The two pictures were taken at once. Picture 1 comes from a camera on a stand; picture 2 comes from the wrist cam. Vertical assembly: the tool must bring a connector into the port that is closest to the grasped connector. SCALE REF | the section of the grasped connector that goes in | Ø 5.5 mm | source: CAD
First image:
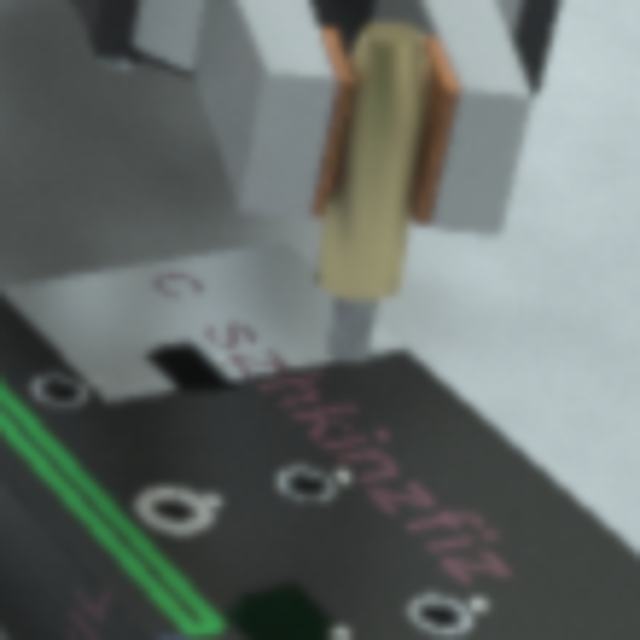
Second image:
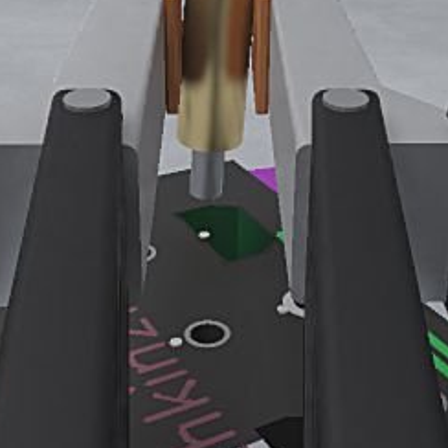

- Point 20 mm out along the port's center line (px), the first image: x=335, y=360
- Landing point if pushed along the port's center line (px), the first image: x=313, y=506
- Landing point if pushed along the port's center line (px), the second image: x=205, y=317
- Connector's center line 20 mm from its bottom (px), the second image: x=213, y=87
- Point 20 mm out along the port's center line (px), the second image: x=207, y=228
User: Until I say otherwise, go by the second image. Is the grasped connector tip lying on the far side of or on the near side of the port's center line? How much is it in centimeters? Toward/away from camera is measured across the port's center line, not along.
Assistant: Far side, 0.51 cm
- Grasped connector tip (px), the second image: x=205, y=195
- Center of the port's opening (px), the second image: x=207, y=333
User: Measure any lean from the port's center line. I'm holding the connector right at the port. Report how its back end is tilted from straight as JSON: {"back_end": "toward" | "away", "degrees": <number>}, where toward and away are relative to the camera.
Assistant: {"back_end": "toward", "degrees": 4}
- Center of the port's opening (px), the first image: x=306, y=484
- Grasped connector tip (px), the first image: x=347, y=358
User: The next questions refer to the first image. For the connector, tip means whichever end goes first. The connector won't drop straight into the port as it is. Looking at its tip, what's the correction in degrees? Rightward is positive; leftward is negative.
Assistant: -5°
